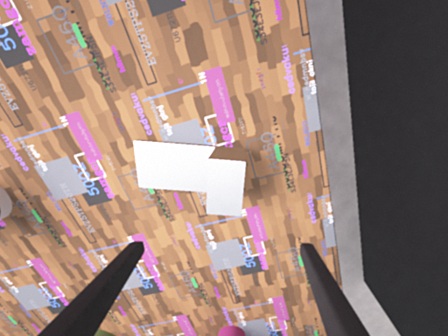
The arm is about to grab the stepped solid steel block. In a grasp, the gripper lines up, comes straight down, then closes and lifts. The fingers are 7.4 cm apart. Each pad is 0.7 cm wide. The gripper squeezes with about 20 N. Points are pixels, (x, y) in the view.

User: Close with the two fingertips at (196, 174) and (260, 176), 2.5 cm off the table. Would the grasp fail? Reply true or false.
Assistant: false
